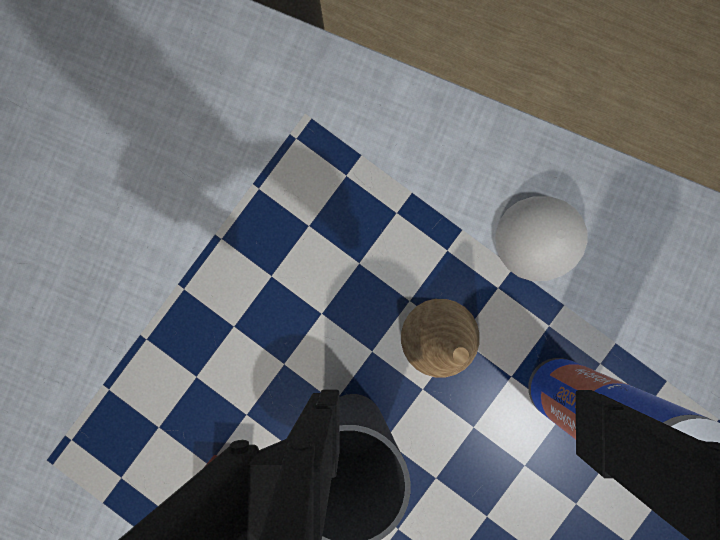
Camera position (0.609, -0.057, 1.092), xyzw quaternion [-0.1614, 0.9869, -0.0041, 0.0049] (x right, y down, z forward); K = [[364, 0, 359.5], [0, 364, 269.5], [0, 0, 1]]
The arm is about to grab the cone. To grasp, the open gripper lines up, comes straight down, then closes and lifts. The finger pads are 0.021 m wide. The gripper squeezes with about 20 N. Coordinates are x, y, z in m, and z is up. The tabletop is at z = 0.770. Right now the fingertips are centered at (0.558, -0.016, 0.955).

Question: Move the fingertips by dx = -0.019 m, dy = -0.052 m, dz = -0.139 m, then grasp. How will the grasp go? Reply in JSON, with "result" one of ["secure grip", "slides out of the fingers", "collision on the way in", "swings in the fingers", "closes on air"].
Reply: {"result": "closes on air"}
